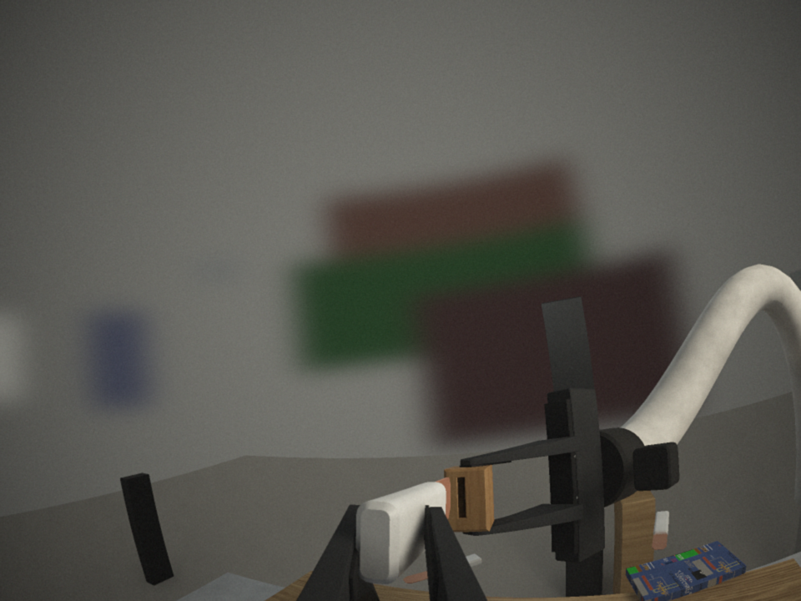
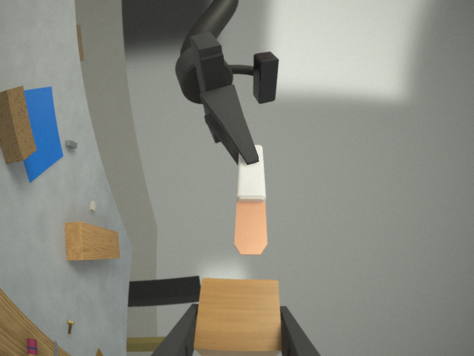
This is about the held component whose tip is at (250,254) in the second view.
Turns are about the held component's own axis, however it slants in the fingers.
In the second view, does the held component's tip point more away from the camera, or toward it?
Toward
